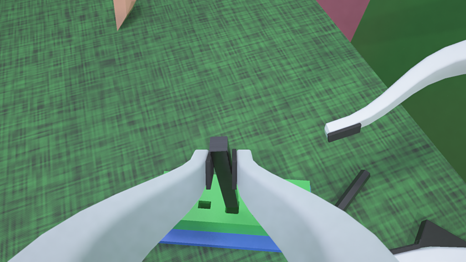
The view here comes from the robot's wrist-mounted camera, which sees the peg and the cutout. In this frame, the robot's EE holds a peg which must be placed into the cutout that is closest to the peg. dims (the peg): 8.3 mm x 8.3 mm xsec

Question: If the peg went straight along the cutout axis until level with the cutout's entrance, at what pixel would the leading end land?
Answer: [232, 209]
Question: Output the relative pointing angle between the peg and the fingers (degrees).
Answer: 48.7°
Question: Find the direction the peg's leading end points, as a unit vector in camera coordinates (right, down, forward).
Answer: [0.09, 0.61, 0.79]
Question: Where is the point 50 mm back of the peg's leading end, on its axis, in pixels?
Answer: [222, 160]
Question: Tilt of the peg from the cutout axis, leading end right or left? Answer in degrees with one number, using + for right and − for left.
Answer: 5.3
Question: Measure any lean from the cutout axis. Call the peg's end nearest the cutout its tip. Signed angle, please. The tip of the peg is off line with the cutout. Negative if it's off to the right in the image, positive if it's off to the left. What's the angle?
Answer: -5.3°
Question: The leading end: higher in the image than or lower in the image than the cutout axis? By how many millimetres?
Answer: Lower, 2.3 mm
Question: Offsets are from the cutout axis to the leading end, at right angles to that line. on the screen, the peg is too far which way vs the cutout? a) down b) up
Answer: a
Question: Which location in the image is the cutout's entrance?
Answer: [232, 206]
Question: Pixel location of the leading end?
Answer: [231, 201]
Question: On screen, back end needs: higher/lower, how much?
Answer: Lower, 7.1°
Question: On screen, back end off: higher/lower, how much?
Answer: Higher, 7.1°
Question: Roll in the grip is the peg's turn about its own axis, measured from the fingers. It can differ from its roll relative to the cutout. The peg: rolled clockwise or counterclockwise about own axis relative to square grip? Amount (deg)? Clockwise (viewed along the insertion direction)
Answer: Clockwise, 0.3°
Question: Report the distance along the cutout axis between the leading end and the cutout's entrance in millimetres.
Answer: Can't tell exactly from this far: roughly 6 to 28 mm. A closer look would settle it.
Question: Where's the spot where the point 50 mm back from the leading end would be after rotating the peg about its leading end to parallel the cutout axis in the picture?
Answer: [231, 172]
